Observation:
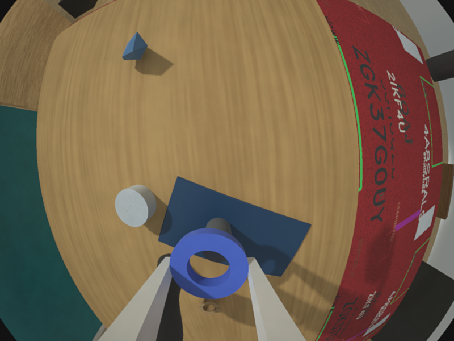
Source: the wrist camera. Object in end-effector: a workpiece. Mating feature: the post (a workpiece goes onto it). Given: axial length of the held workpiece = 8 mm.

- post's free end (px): (217, 250)
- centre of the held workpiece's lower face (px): (209, 261)
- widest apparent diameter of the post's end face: 32 px
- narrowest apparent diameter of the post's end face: 26 px
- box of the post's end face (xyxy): [201, 236, 233, 262]
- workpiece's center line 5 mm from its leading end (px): (208, 266)
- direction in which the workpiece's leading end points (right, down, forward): [-0.03, 0.06, 1.00]
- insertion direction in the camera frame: [-0.04, -0.10, 0.99]
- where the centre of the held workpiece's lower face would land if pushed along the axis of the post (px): (210, 250)
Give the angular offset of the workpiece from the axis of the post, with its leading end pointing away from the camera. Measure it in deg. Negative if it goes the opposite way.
9
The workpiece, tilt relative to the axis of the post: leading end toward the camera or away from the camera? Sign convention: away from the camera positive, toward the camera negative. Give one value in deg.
9
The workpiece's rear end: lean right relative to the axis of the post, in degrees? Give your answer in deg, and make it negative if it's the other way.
-1
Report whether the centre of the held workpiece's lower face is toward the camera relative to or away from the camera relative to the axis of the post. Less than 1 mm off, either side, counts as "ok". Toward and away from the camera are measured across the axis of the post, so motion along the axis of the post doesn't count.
ok
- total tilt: 9°
